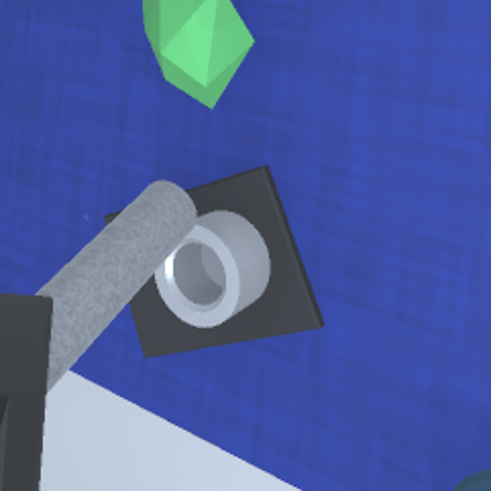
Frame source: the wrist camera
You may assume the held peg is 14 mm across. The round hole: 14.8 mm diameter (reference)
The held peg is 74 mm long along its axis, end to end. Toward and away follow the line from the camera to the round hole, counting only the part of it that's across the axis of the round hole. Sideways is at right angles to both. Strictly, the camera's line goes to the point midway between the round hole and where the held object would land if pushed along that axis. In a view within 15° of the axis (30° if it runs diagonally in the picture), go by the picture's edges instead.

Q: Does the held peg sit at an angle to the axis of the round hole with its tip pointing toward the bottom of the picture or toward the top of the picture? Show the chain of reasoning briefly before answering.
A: Tip at x=175, y=202
30 mm back along its center line: x=101, y=278
If it were straight, that would be at x=97, y=231
The difference has a component of 45.0 px toward the bottom of the picture
At about 5.1 px/mm, that's 45.0 / 5.1 = 8.8 mm
Its rear end leans asin(8.8 / 30) = 17° that way, so its tip points toward the top of the picture
Final answer: up

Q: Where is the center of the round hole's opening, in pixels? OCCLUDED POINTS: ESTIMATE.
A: x=195, y=275

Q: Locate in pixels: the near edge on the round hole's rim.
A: x=218, y=265

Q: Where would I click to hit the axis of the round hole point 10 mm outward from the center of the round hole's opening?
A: x=173, y=286

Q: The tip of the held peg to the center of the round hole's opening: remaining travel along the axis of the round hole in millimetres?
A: 8.5 mm

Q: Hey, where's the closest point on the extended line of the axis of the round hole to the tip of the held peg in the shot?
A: x=176, y=284

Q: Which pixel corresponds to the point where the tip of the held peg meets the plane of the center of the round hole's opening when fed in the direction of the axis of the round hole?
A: x=193, y=196
